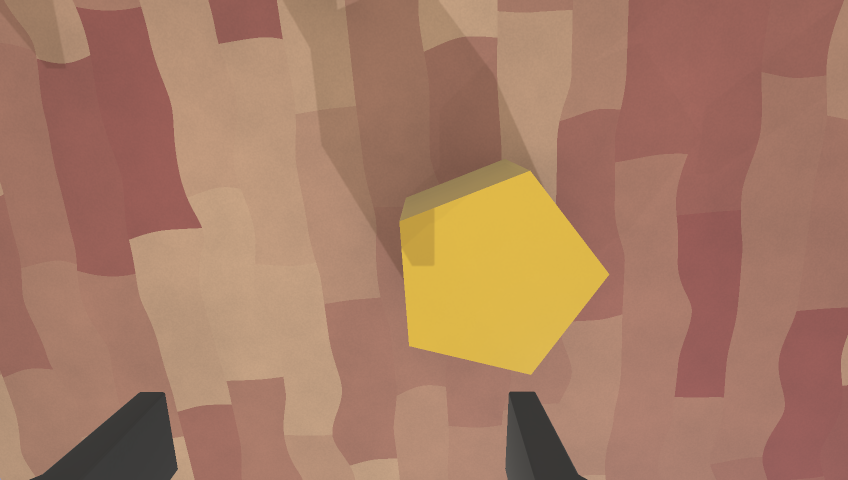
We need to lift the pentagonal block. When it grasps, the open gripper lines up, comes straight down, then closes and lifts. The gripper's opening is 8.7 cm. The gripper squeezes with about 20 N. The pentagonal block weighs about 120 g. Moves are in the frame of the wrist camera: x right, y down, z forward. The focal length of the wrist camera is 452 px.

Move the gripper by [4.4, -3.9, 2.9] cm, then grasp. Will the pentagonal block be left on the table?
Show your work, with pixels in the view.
Open fingertips: [358, 272] and [628, 271]
Their height above the table: 3.9 cm
Way in: clear.
The fingers overlap it by 0.5 cm from their tips.
Width at the pads: 6.3 cm
Once gripped, the pads press on it head-on.
Weight: about 120 g
Center of mass: [486, 259], 0.2 cm horizontally from the middle of where it's gripped
The pads can hold that.
Answer: No.

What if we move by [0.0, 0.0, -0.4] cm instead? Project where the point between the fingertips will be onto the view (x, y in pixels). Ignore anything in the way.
[335, 438]

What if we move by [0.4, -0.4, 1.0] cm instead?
[360, 402]

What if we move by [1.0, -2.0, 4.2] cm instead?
[389, 324]

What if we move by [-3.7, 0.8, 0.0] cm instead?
[197, 463]
